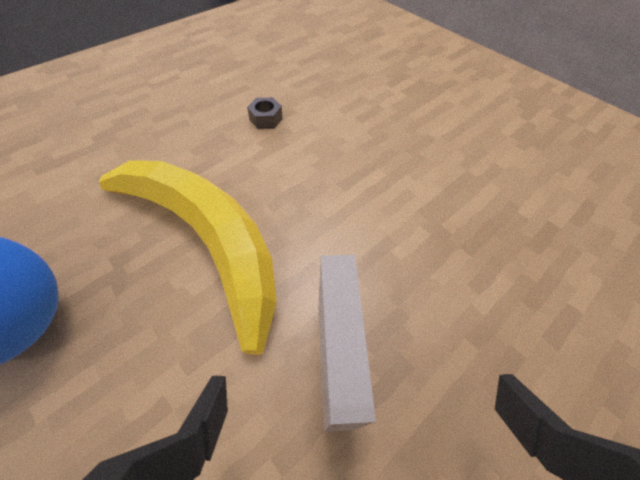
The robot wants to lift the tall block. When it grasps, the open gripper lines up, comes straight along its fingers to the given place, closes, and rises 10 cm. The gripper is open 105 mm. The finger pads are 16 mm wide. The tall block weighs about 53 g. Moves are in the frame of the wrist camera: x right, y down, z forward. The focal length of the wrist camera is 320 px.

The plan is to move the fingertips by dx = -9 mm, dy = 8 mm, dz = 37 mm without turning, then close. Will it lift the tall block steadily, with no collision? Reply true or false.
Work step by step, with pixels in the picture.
Open fingertips: [230, 373] and [438, 372]
Their height above the table: 11 mm
Way in: clear.
The fingers overlap it by 43 mm from their tips.
Width at the pads: 14 mm
Once gripped, the pads press on it head-on.
Weight: about 53 g
Center of mass: [338, 348]
The pads can hold that.
Answer: true
